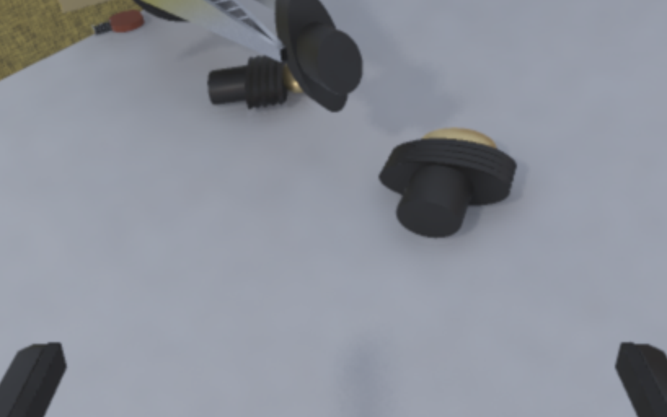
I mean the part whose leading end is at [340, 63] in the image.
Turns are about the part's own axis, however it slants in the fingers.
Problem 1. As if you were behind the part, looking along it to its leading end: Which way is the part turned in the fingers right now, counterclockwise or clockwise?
clockwise

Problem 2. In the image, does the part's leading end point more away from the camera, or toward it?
toward

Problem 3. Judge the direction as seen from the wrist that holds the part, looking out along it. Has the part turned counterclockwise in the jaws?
no

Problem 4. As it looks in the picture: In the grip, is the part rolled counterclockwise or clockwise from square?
counterclockwise
